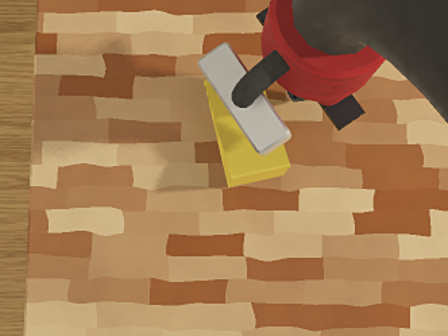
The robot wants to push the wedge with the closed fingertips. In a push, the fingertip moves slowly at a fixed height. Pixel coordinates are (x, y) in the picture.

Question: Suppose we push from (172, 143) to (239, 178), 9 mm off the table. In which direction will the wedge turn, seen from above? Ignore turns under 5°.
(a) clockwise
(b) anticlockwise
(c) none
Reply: b
